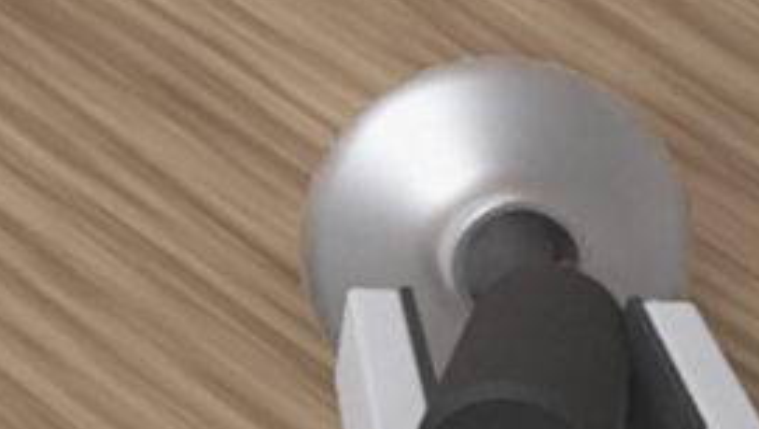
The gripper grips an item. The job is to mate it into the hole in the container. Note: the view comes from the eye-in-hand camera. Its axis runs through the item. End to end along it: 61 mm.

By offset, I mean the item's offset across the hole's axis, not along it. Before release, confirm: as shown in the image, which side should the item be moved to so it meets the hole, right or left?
Left

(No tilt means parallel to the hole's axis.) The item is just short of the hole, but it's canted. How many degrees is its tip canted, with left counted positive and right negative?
-11°

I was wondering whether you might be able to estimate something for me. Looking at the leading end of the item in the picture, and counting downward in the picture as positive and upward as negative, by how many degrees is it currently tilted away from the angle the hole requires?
-11°
